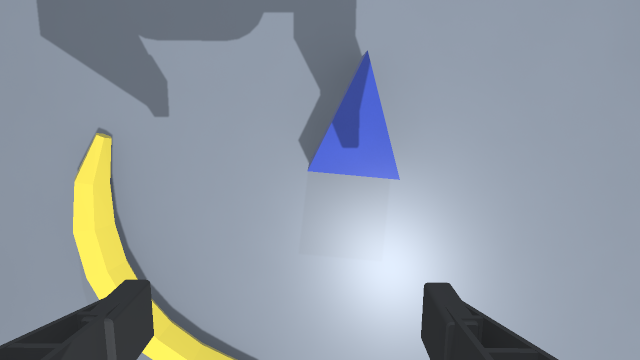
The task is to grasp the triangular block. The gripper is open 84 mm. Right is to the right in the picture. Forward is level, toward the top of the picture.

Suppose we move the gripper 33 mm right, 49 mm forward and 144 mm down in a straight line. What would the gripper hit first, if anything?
The table
